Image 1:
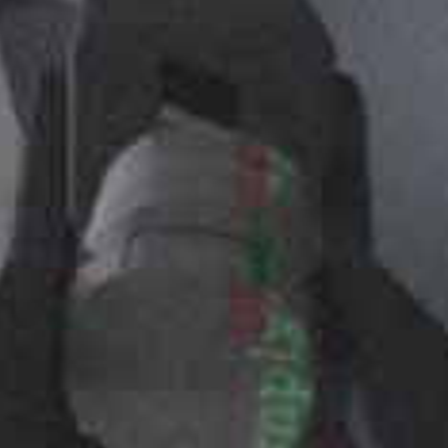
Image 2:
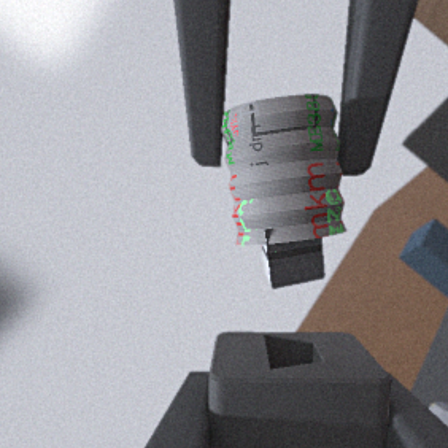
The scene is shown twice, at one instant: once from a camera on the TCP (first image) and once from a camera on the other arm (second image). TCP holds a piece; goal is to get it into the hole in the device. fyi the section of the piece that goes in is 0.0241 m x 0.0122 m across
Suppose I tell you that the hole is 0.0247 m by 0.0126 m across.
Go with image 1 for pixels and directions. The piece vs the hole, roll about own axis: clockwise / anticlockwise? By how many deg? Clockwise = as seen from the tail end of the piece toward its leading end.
0°

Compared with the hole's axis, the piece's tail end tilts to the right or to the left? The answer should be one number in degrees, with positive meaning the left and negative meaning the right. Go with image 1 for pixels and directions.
7

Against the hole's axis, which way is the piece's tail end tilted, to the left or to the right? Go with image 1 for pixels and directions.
Left

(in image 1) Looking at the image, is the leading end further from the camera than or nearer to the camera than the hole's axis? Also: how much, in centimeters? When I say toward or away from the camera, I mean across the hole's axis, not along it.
0.03 cm nearer
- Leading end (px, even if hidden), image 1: (208, 189)
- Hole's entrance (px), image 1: (201, 133)
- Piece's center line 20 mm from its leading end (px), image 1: (197, 274)
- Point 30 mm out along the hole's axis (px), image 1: (218, 240)
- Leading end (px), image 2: (293, 276)
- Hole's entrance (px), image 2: (292, 350)
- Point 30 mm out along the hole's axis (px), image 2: (296, 224)
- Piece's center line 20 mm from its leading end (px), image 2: (284, 190)
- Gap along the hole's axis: 1.78 cm
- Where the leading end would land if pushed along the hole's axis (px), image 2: (291, 349)
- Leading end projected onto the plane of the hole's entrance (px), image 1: (199, 132)

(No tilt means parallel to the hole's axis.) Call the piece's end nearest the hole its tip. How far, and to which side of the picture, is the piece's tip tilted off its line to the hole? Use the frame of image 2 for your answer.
7° to the right

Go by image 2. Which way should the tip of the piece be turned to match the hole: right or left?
Left
